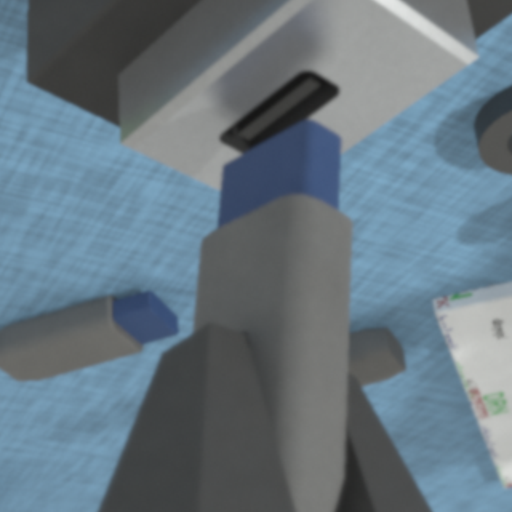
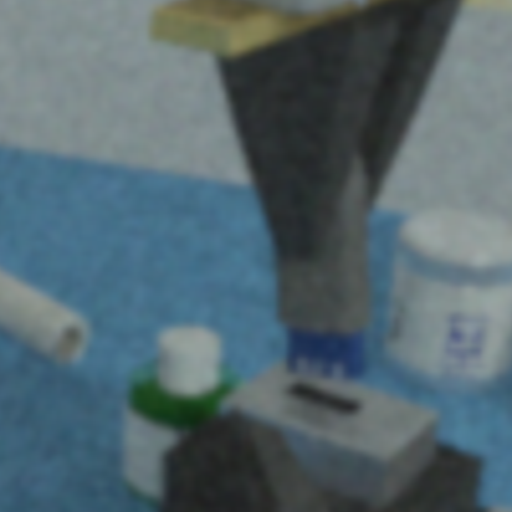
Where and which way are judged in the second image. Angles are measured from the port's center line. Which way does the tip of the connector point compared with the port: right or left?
Right
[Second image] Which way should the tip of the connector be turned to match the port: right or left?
Left
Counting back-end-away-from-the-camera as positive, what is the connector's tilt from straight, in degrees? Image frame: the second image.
6.4 degrees
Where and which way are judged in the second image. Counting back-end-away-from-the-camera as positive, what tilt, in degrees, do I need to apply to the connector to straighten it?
-6.4 degrees
